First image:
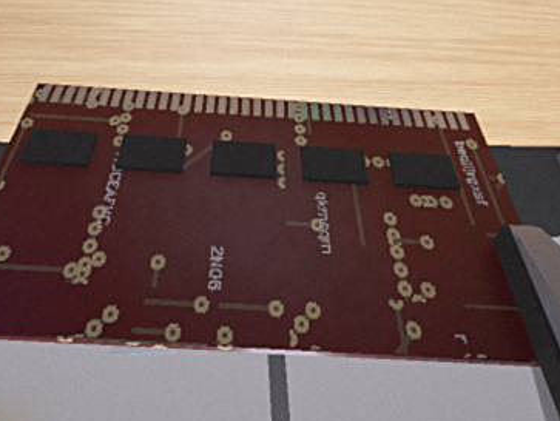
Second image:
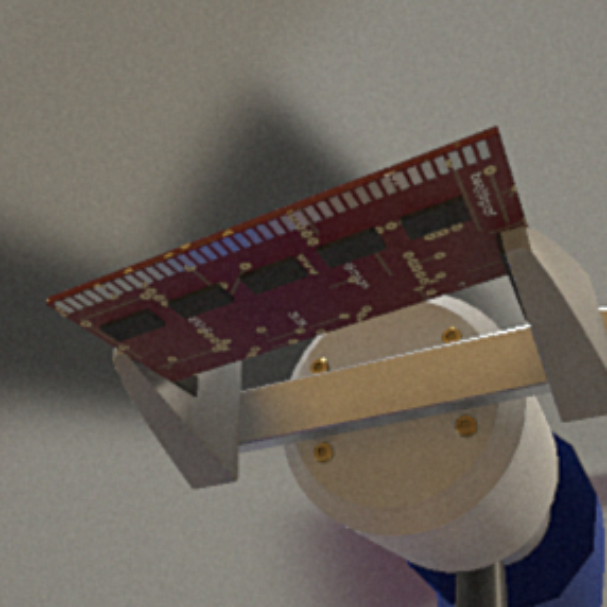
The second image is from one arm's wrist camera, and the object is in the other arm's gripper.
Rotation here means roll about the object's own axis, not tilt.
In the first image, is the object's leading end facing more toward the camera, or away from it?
away
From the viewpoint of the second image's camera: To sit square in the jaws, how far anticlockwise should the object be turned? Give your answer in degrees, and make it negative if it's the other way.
-4
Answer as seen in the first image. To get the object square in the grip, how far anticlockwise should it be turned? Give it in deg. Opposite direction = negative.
4
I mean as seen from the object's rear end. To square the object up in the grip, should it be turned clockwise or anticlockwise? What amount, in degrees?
anticlockwise, 4°
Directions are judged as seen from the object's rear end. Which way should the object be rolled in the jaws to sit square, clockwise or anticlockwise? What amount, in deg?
anticlockwise, 4°
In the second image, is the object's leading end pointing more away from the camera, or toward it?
toward
